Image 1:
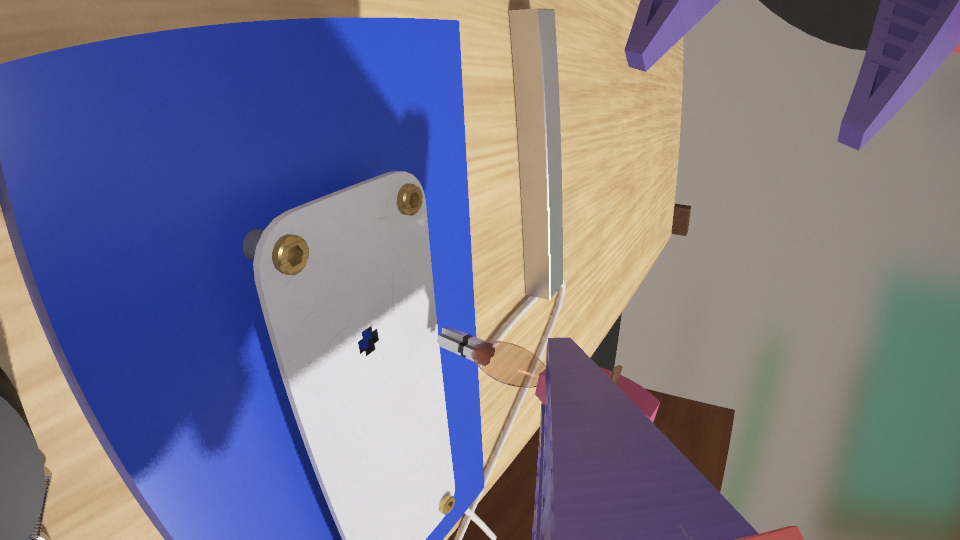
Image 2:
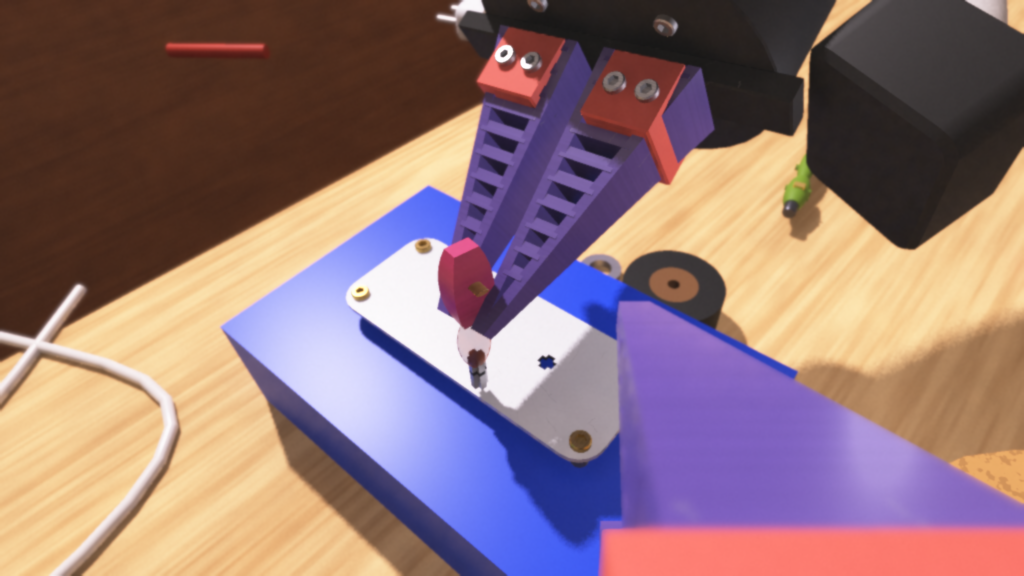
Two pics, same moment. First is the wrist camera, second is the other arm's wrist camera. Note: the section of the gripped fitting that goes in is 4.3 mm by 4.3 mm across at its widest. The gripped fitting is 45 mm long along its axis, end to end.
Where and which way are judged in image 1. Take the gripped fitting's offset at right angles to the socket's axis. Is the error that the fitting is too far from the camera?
Yes
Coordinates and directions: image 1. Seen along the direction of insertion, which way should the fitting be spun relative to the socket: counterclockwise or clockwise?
It should be spun counterclockwise.
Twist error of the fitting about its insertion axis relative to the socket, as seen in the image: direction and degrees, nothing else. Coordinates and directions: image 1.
clockwise 13°
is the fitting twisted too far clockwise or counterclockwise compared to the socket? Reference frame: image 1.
clockwise
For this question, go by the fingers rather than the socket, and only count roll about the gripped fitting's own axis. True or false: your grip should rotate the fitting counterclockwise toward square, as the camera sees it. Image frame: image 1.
True
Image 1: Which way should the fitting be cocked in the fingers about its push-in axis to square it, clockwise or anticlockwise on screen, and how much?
anticlockwise, 14°
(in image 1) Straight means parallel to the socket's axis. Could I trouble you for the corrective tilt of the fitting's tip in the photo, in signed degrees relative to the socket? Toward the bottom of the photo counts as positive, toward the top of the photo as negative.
+5°
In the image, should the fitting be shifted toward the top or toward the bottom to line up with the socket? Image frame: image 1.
Toward the bottom
